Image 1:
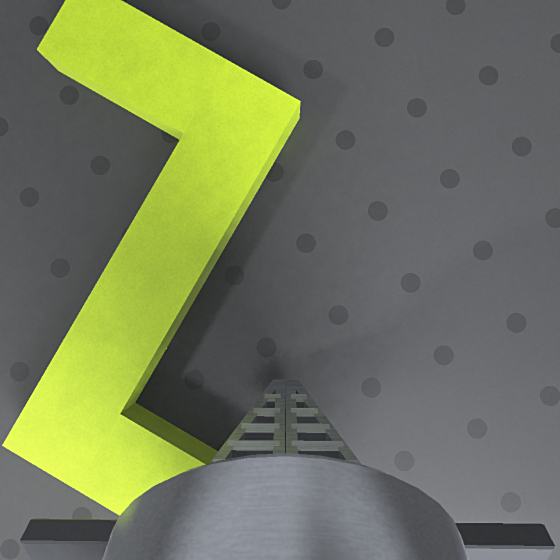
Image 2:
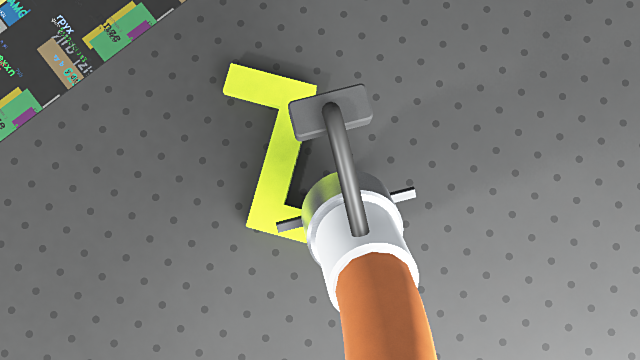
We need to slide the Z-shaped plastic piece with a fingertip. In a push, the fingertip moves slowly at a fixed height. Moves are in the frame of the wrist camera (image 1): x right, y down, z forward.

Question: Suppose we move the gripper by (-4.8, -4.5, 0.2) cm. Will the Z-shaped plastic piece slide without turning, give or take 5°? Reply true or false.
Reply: true

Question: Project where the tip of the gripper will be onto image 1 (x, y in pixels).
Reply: (146, 265)
